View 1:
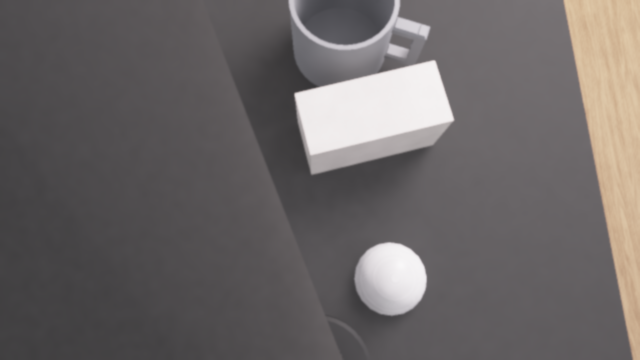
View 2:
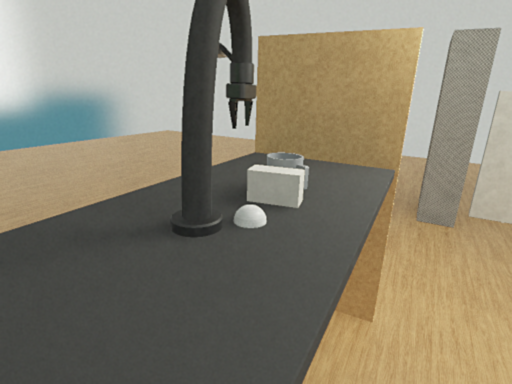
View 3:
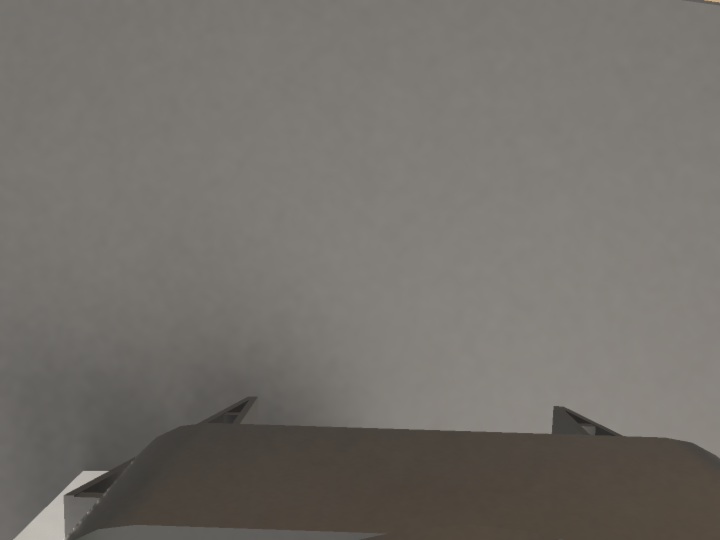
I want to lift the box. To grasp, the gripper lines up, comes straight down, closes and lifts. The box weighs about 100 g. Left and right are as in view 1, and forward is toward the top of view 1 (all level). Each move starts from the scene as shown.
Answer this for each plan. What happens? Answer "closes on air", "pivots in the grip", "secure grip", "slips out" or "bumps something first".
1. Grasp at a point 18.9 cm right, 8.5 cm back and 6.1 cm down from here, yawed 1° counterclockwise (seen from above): closes on air
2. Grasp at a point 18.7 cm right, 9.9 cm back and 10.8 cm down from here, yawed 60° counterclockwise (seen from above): bumps something first
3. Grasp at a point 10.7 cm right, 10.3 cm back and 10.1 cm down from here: secure grip
